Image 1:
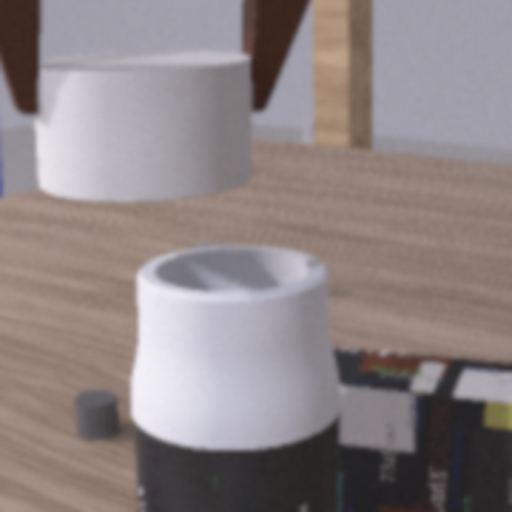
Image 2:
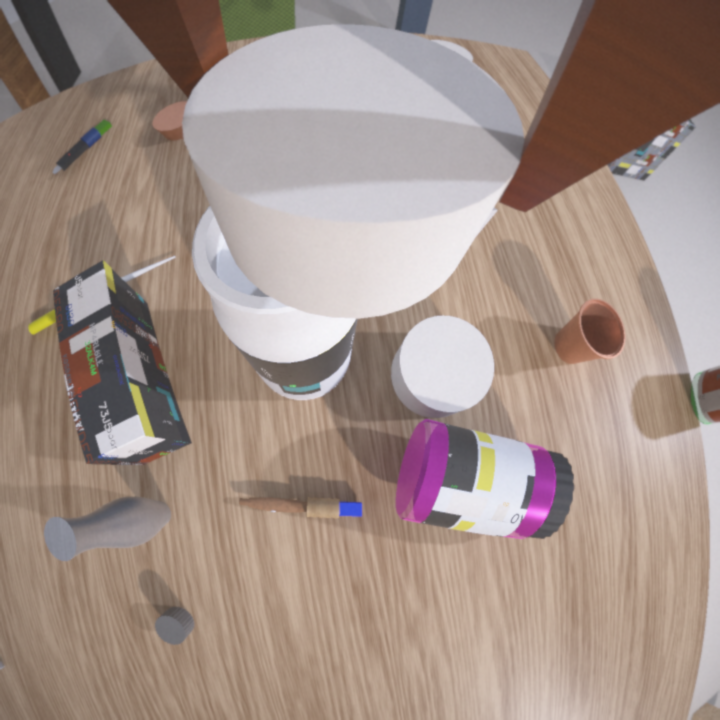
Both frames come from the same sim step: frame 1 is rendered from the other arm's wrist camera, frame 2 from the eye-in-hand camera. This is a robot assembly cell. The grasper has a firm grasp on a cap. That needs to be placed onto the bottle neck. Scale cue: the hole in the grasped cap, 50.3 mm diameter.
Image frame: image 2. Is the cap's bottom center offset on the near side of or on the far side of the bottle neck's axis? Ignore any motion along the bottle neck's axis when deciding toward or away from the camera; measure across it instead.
Near side
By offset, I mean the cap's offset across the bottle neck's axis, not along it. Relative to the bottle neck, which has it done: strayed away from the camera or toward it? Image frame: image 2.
toward
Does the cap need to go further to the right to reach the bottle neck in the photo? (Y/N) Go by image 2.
N
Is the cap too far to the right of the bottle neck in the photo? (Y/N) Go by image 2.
Y
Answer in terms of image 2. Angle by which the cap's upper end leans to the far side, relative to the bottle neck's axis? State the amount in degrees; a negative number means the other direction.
0
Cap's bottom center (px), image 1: [145, 179]
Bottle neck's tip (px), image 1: [232, 268]
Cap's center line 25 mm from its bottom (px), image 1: [142, 78]
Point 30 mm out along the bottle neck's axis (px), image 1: [230, 154]
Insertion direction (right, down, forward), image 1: [0.02, 0.96, 0.26]
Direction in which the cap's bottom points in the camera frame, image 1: [0.02, 0.96, 0.27]
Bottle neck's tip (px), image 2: [274, 232]
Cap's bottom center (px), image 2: [347, 204]
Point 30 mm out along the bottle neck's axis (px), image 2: [258, 158]
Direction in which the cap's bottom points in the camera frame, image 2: [-0.08, 0.26, 0.96]
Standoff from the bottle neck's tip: 25.5 mm
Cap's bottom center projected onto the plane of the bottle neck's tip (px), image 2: [342, 262]
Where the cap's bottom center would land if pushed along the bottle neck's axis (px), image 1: [150, 277]
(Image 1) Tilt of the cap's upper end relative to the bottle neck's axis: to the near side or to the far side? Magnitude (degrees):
0°
